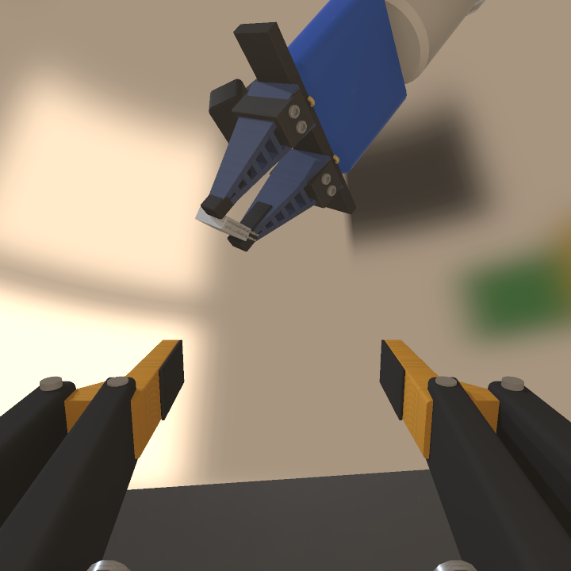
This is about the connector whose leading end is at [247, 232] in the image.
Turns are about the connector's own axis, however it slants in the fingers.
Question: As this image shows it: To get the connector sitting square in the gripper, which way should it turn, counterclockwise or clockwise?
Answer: clockwise

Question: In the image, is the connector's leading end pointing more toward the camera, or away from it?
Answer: toward
